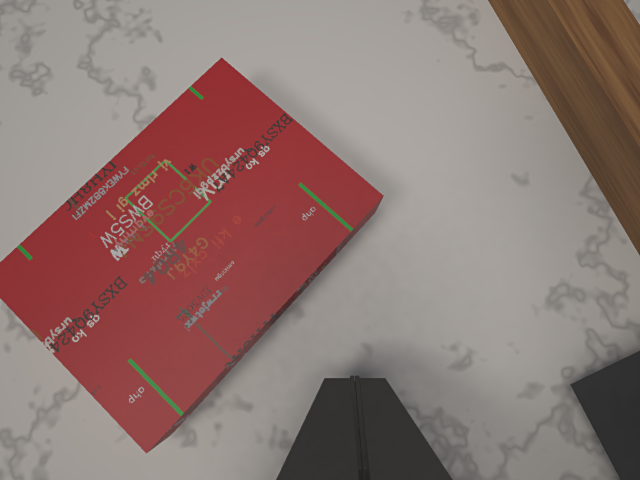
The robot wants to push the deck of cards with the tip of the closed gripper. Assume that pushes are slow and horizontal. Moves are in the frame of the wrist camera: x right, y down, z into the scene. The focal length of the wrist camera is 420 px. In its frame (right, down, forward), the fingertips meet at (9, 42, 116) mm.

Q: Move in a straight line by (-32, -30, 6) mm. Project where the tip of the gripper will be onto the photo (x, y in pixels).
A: (240, 279)

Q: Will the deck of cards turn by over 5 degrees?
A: No

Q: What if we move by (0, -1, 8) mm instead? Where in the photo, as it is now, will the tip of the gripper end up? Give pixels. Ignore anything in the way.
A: (351, 377)

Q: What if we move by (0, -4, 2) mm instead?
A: (351, 376)

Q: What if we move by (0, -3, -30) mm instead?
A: (365, 429)
